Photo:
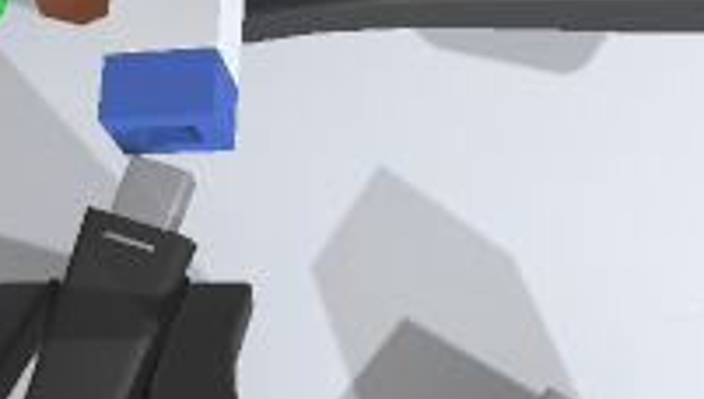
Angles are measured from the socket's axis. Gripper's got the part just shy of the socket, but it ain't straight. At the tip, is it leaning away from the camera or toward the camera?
Toward
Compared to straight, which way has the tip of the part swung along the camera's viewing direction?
Toward the camera
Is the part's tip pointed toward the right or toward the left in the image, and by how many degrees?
Toward the right, 17°
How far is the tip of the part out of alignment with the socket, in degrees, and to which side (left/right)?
17 degrees, right
